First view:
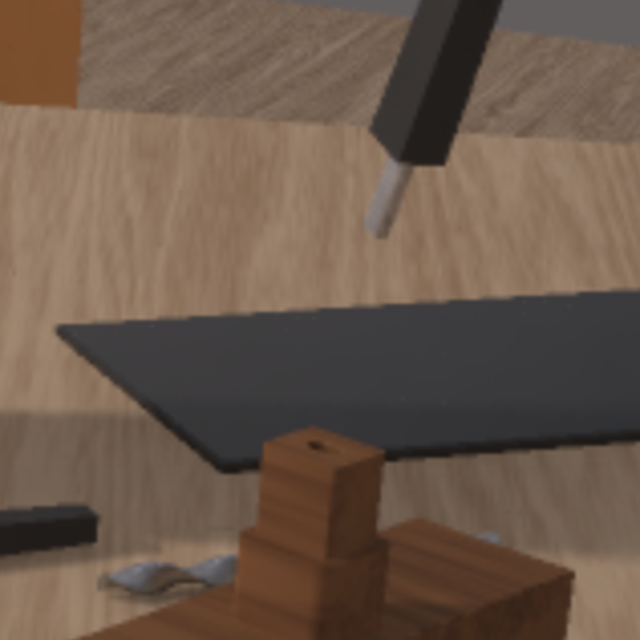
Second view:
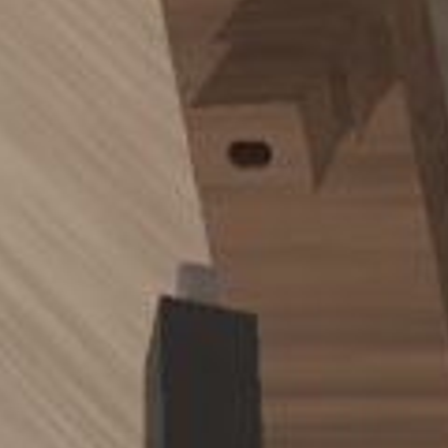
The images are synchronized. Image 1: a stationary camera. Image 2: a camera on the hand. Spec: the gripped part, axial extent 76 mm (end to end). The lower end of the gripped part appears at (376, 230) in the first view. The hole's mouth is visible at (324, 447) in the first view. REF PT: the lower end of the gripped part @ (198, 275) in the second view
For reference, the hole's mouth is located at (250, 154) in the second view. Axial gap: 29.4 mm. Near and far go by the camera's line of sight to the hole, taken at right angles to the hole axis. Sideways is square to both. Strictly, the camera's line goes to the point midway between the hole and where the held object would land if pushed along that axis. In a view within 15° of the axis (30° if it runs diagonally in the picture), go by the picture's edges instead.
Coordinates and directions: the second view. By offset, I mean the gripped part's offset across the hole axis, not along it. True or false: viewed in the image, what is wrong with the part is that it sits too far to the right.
True

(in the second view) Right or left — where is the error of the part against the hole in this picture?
Right

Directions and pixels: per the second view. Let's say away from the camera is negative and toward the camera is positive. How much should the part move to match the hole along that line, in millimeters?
-3.5 mm

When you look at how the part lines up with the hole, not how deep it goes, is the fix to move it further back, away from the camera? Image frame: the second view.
Yes

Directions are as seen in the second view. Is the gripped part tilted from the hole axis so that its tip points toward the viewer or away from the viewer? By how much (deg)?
10° away

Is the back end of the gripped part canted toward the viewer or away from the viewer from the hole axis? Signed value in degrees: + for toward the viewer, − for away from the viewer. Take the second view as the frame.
+10

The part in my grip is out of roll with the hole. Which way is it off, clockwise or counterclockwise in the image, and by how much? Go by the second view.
Clockwise, by 23°.

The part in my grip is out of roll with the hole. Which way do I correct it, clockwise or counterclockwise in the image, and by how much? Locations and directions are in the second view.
Counterclockwise, by 23°.
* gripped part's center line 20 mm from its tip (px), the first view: (428, 89)
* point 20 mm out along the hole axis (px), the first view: (339, 299)
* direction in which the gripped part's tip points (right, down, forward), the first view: [-0.24, 0.75, 0.62]
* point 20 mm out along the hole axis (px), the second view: (198, 247)
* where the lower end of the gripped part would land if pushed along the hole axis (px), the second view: (274, 133)
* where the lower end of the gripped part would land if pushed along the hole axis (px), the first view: (352, 450)
